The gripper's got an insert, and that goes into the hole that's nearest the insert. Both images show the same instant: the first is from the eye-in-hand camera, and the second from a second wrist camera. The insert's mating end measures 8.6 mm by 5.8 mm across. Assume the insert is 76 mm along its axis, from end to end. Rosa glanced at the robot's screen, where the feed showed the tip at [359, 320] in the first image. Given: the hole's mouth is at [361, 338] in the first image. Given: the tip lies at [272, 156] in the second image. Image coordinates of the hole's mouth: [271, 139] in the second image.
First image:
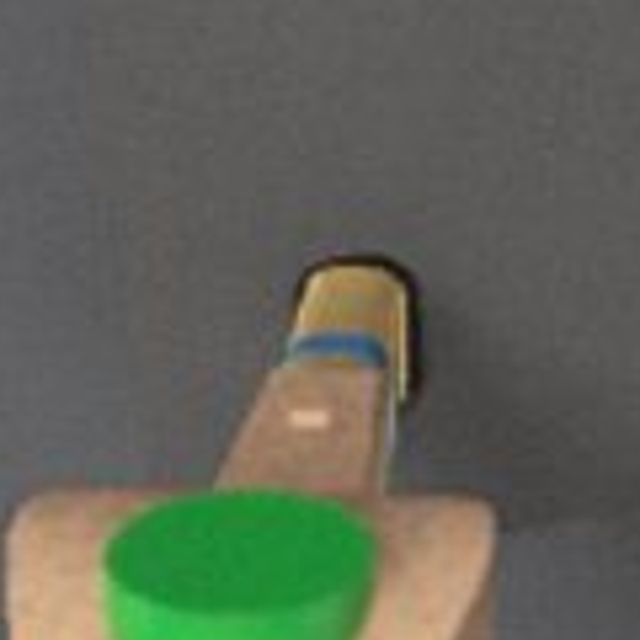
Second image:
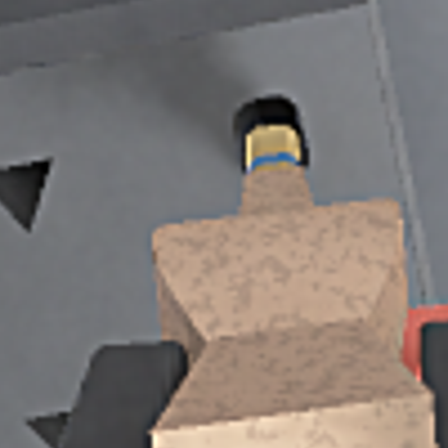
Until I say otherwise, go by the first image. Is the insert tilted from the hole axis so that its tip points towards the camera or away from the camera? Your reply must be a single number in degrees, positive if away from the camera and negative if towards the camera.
0
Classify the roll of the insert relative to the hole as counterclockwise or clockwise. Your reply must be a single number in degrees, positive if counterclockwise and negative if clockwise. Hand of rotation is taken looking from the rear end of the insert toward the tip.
-6
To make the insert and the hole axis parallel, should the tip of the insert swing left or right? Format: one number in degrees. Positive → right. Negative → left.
-6
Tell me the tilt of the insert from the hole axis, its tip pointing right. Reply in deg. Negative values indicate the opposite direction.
6
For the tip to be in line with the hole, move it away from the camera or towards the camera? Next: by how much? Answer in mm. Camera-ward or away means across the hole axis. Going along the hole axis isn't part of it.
away, 1.6 mm
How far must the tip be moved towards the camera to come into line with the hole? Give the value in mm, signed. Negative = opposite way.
-1.6
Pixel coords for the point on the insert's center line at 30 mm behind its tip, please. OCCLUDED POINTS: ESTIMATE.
[301, 563]
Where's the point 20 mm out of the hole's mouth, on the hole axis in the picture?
[365, 486]
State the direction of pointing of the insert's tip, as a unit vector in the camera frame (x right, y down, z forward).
[0.07, -0.25, 0.97]
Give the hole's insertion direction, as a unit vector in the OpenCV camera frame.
[-0.03, -0.24, 0.97]
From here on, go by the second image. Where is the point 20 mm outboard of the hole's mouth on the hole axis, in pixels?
[256, 206]
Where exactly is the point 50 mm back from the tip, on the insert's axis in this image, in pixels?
[290, 365]
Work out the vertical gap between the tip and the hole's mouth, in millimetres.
1.1 mm
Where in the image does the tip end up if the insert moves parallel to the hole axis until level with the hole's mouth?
[273, 152]
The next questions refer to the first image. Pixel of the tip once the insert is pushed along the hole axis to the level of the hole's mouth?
[359, 313]
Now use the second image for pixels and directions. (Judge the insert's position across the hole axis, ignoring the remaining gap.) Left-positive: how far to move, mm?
0.6 mm
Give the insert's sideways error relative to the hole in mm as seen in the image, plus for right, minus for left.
+0.6 mm
